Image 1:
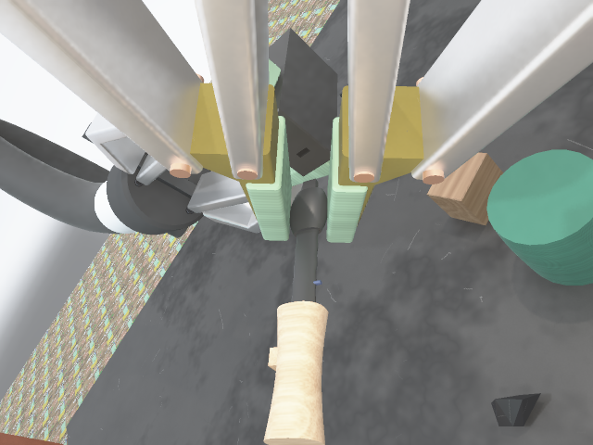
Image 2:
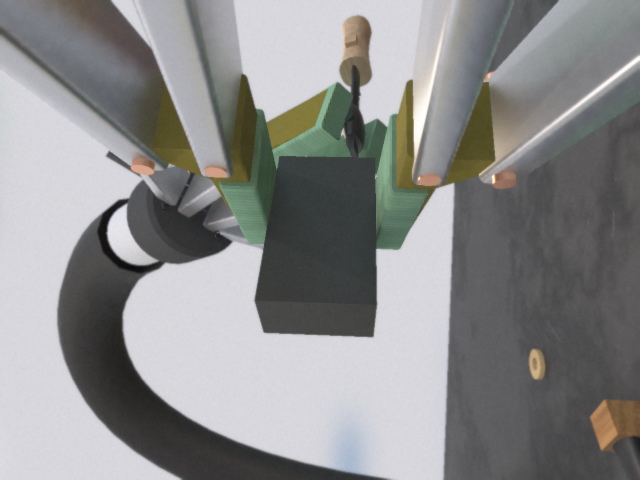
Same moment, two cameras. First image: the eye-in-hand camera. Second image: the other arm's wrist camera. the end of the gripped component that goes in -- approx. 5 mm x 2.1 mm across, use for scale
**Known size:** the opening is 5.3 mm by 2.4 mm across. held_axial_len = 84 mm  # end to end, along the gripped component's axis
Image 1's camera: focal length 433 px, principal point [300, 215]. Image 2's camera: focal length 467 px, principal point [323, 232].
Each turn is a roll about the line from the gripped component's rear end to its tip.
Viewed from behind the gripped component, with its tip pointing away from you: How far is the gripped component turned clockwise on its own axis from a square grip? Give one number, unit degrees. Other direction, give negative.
-25

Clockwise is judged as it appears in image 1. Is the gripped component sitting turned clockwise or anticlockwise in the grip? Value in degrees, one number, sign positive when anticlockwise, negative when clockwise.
25

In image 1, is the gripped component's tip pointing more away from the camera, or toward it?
Away

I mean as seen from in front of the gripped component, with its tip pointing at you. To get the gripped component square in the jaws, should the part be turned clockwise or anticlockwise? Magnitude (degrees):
Anticlockwise, 25°

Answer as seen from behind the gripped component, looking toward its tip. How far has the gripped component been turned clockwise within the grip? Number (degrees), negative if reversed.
-25
